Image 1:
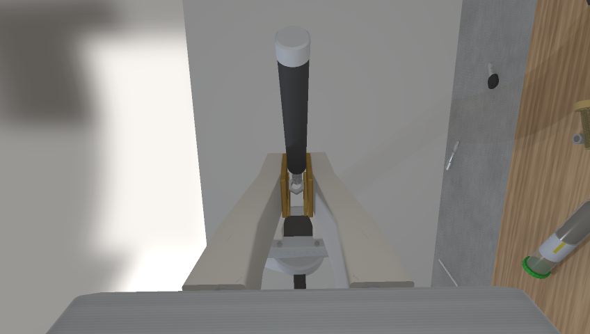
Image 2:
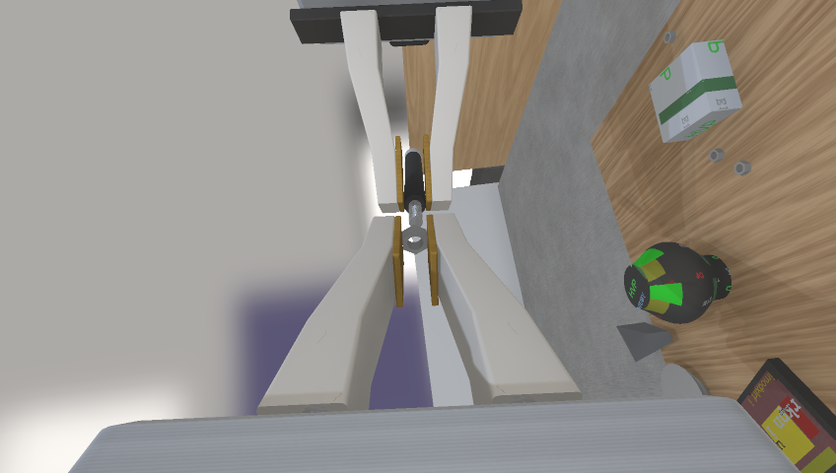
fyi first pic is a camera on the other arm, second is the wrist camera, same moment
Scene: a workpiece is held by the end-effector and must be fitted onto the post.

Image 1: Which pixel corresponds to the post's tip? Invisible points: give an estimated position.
[297, 180]
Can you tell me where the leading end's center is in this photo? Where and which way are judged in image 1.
[296, 184]
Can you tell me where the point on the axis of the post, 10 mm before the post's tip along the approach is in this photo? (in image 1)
[297, 187]
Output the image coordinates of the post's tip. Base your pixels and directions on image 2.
[415, 222]
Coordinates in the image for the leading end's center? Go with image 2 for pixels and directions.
[414, 235]
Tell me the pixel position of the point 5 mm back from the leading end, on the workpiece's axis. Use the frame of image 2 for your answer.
[415, 243]
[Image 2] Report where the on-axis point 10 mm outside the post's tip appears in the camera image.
[416, 233]
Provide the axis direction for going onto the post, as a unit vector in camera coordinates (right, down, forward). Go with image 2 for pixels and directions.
[-0.02, -0.46, 0.89]
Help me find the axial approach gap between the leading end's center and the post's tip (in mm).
9.0 mm
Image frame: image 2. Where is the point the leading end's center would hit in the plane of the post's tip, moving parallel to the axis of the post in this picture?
[414, 225]
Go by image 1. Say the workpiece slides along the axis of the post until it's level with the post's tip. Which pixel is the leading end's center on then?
[295, 178]
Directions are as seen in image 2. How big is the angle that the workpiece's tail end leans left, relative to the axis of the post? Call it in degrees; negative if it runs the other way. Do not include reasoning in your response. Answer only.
-3
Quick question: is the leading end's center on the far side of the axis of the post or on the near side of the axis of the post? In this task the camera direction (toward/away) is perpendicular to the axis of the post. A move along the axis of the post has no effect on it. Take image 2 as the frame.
far side
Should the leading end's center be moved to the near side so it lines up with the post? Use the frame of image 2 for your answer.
yes
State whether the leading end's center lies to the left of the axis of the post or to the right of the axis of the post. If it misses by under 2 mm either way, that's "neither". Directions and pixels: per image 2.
neither
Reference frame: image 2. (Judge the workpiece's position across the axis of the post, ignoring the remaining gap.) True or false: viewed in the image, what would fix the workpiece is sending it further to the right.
True
